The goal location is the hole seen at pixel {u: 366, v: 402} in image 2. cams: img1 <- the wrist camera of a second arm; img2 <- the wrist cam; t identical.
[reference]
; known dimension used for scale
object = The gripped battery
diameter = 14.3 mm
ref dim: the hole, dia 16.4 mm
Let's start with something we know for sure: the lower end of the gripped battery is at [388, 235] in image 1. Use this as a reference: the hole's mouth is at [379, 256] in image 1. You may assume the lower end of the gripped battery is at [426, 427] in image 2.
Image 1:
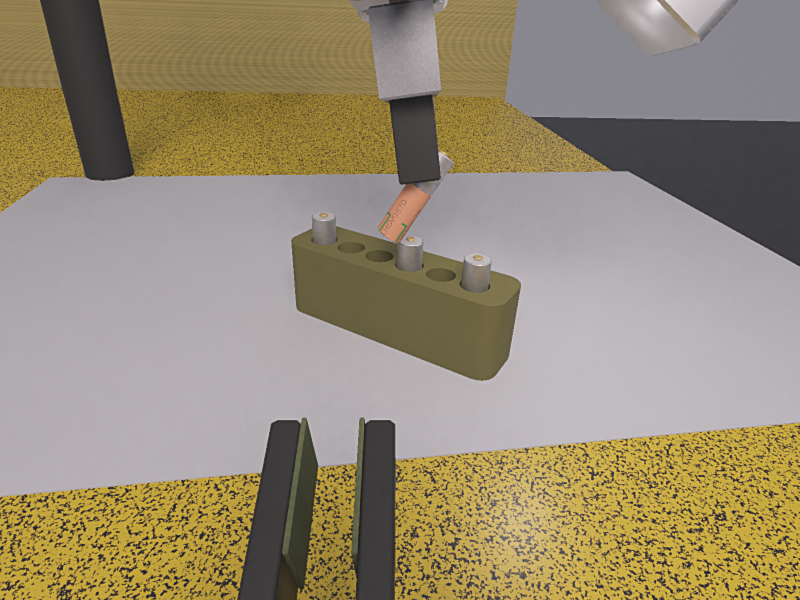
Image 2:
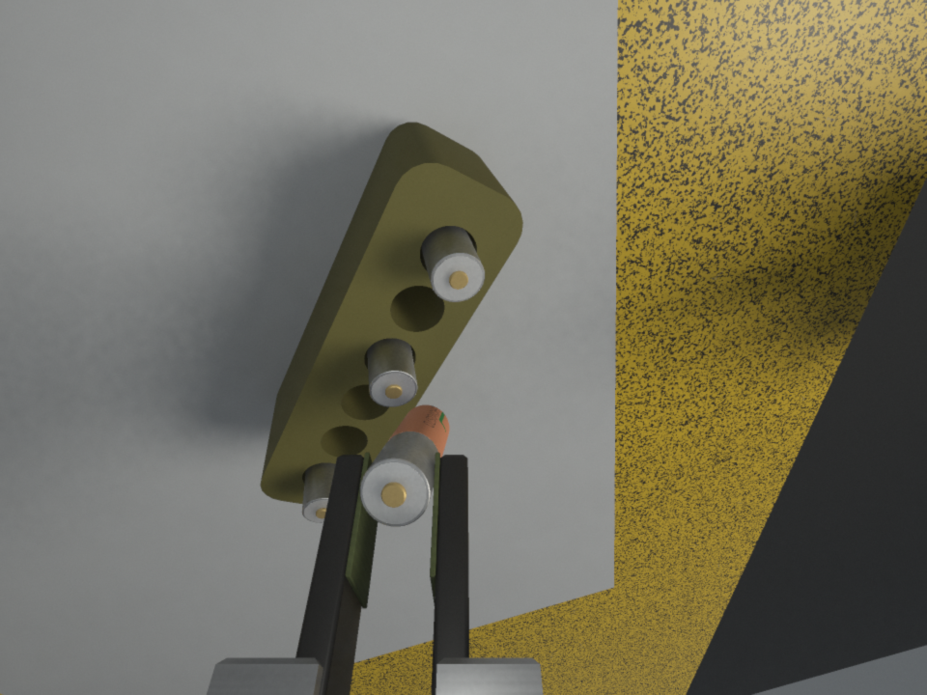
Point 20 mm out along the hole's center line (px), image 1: [379, 223]
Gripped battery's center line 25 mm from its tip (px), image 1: [414, 196]
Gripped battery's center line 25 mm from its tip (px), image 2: [413, 453]
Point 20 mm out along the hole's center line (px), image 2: [367, 447]
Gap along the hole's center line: 20.6 mm
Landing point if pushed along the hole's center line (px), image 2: [418, 383]
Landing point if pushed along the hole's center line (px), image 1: [387, 270]

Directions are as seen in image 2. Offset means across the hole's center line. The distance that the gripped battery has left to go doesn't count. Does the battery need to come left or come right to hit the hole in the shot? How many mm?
Left, 18.2 mm

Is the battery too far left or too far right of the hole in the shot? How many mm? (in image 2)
Right, 18.2 mm

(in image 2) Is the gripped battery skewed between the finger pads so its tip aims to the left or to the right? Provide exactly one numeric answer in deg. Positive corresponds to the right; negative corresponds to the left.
2.8

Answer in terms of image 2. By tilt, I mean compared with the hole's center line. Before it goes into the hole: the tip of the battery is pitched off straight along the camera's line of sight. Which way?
Away from the lens

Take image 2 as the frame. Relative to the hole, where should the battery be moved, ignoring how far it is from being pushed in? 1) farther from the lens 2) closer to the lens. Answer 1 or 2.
1

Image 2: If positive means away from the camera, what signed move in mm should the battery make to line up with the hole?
+6.0 mm

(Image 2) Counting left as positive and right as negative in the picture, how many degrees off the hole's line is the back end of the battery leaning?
12.3°

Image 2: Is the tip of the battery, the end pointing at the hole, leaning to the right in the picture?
Yes
